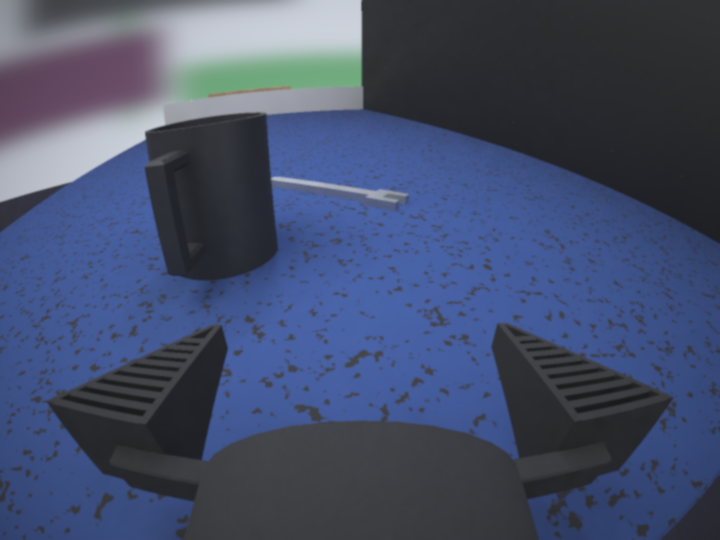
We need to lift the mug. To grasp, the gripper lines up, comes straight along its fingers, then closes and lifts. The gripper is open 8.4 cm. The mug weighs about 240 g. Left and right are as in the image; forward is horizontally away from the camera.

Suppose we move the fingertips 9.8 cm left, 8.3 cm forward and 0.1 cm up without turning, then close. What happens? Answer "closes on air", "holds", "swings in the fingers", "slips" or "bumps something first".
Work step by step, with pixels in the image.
Open fingertips: (118, 236) and (249, 230)
Their height above the table: 4.2 cm
Way in: clear.
The fingers overlap it by 0.8 cm from their tips.
Width at the pads: 1.1 cm
Once gripped, the pads press on it head-on.
Weight: about 240 g
Center of mass: (211, 201)
The pads can hold that.
Answer: holds
